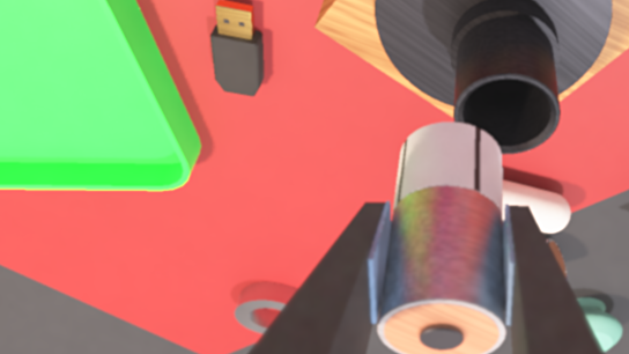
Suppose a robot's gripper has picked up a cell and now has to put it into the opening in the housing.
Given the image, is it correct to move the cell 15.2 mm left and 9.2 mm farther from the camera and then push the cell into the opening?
Not yet. That move goes the wrong way. Shift the cell 15.2 mm right and 9.2 mm farther from the camera. Then guide it straight in.
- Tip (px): (451, 158)
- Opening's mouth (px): (506, 117)
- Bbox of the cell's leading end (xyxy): [400, 121, 501, 191]
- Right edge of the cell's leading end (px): (501, 159)
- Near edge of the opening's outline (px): (508, 82)
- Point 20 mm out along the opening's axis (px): (508, 166)
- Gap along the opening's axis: 26.3 mm
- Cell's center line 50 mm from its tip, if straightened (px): (441, 334)
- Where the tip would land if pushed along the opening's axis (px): (455, 92)
